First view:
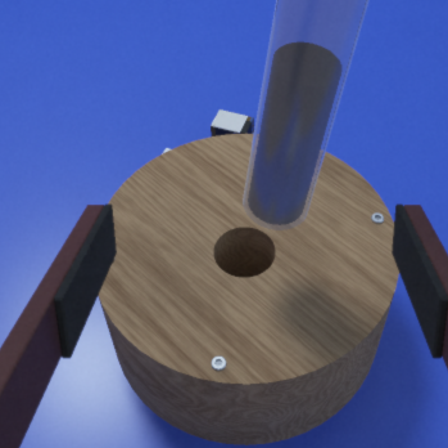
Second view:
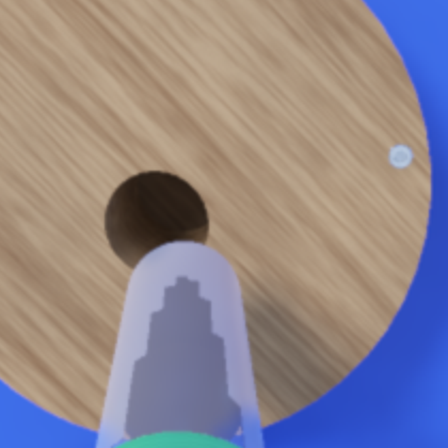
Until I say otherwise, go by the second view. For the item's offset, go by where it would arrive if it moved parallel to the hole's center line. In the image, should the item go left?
Yes
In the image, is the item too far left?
No
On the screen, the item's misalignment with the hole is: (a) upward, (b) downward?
(b) downward
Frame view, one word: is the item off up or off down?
down
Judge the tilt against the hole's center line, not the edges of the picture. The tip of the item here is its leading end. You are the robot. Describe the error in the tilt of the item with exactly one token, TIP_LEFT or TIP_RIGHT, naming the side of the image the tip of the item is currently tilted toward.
TIP_LEFT
